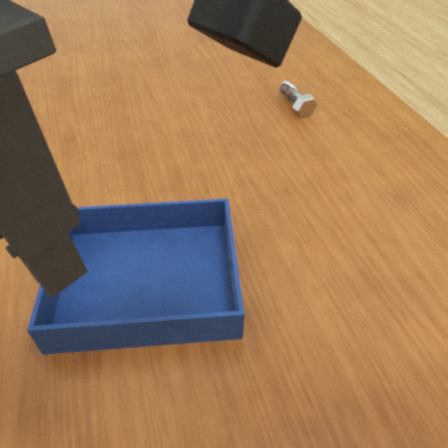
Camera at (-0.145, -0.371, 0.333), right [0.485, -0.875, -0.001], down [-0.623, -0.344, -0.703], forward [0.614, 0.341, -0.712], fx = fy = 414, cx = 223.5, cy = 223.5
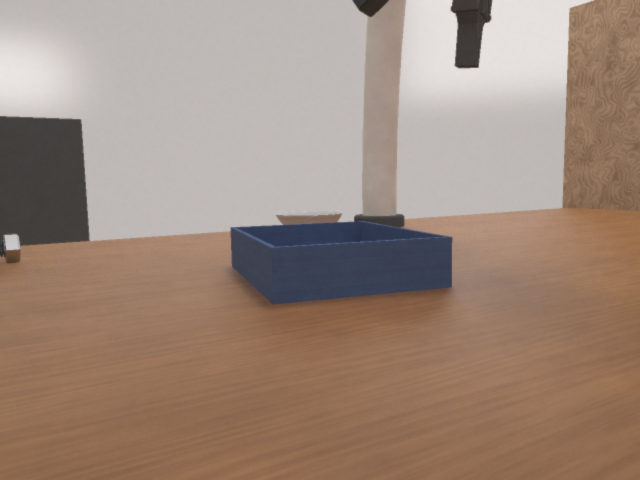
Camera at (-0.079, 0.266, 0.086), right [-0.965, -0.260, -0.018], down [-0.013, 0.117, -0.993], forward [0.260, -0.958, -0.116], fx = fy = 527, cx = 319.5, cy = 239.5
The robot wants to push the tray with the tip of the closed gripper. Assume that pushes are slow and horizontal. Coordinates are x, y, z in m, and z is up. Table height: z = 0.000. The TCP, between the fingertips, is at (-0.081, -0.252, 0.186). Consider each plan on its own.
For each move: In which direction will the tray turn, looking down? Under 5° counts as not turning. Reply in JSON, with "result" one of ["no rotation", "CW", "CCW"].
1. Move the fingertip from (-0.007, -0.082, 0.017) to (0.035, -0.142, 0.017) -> {"result": "CW"}
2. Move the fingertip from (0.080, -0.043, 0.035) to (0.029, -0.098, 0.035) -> {"result": "CCW"}
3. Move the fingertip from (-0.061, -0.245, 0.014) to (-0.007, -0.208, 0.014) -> {"result": "no rotation"}
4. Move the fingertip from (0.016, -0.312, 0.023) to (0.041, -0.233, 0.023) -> {"result": "CCW"}
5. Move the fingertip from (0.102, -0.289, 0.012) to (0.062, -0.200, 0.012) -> {"result": "CCW"}
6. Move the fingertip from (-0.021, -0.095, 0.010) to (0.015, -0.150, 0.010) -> {"result": "no rotation"}
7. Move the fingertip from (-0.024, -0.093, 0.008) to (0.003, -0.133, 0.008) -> {"result": "no rotation"}
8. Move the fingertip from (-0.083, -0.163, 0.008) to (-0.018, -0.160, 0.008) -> {"result": "CW"}
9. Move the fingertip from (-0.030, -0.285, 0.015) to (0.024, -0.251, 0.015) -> {"result": "CCW"}
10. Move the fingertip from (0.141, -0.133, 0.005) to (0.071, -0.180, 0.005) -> {"result": "CW"}
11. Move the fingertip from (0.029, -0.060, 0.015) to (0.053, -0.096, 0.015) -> {"result": "CW"}
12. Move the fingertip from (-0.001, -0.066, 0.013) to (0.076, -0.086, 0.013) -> {"result": "CW"}
